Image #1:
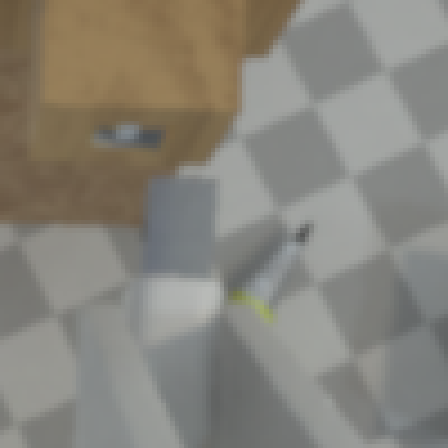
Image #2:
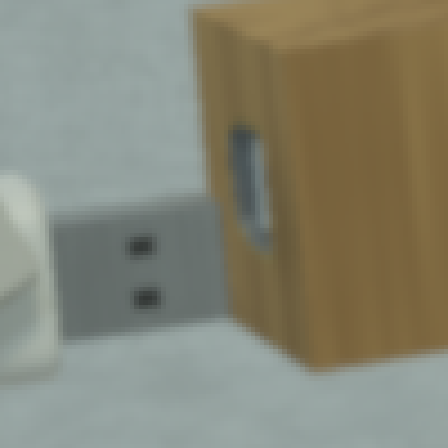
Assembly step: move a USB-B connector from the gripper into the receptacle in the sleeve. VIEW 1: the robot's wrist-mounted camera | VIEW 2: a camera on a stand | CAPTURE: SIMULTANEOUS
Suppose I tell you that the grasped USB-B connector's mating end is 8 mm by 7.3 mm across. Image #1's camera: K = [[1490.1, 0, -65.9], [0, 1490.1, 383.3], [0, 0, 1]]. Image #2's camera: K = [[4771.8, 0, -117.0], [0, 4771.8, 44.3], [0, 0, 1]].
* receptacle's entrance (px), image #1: (128, 137)
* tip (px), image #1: (180, 185)
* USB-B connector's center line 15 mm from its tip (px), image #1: (169, 313)
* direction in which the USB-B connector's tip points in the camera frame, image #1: [0.10, -0.99, 0.12]
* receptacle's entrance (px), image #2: (249, 186)
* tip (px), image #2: (215, 249)
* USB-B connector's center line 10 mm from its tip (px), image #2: (70, 271)
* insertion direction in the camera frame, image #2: [0.97, -0.14, 0.21]
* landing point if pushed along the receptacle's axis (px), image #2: (281, 239)
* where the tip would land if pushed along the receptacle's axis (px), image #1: (181, 145)

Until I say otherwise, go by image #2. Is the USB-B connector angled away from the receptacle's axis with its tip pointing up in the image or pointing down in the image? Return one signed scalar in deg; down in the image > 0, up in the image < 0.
1

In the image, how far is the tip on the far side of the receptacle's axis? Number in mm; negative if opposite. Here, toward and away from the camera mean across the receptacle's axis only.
-5.6

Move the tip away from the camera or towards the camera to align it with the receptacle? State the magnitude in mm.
5.6 mm away

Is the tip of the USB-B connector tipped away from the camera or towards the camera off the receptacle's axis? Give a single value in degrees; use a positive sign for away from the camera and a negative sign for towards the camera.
-4

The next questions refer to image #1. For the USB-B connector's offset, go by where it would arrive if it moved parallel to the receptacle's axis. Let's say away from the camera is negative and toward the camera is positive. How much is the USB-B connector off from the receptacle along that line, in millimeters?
-3.4 mm
